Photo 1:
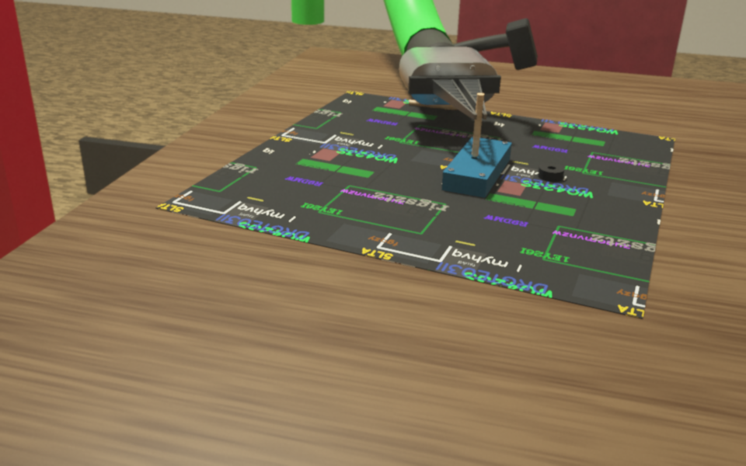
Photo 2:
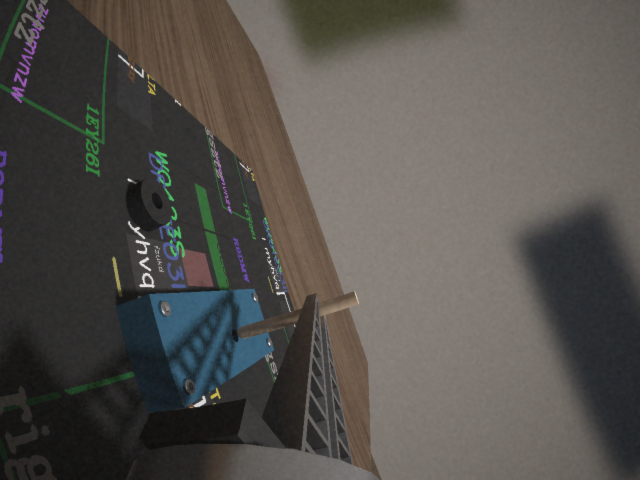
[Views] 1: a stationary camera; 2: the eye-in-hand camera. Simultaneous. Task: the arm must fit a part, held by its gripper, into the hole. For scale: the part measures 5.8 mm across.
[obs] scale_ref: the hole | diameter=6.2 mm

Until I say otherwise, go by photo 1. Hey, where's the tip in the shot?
(474, 156)
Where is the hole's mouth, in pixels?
(474, 158)
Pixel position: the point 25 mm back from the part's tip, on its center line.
(477, 129)
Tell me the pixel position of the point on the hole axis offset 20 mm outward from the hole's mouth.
(476, 136)
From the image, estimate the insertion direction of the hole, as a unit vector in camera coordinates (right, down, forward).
[-0.02, 0.89, 0.45]
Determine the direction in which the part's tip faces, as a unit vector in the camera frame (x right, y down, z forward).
[-0.02, 0.89, 0.45]
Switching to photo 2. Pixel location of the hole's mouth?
(235, 335)
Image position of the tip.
(238, 334)
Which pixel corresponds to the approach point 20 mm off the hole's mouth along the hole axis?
(274, 324)
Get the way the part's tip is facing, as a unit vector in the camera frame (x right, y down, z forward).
[-0.94, 0.33, 0.12]
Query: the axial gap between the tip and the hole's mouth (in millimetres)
1.3
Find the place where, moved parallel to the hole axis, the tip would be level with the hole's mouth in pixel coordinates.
(235, 334)
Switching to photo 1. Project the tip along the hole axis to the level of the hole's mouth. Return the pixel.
(474, 158)
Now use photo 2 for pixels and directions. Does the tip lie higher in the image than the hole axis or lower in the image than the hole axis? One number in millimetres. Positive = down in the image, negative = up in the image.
-0.4
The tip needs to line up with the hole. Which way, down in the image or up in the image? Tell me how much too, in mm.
0.4 mm down
